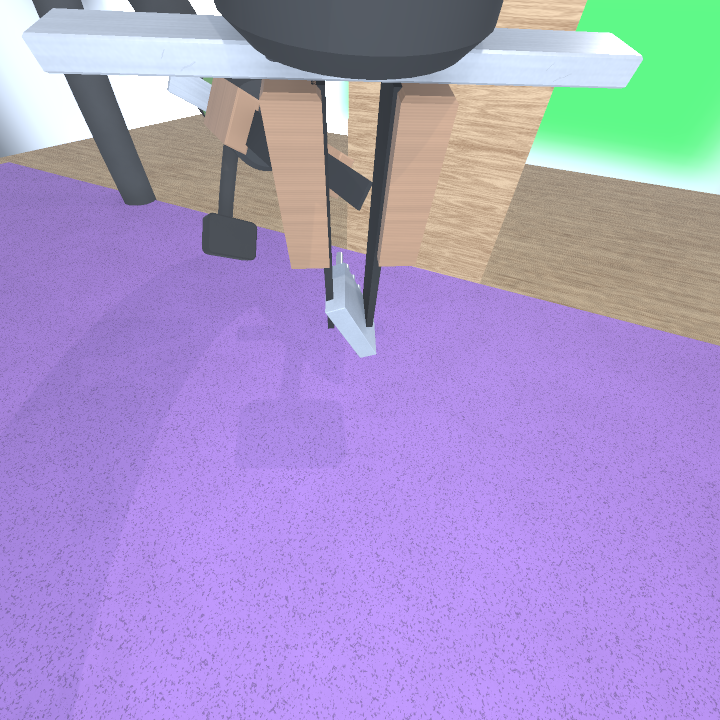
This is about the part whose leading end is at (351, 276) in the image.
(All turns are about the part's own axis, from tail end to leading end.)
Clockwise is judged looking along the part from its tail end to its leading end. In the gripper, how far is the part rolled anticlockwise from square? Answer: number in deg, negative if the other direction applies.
23
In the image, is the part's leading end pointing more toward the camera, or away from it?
Away
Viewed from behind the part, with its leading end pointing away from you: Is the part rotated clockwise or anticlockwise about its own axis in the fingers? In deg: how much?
23° anticlockwise
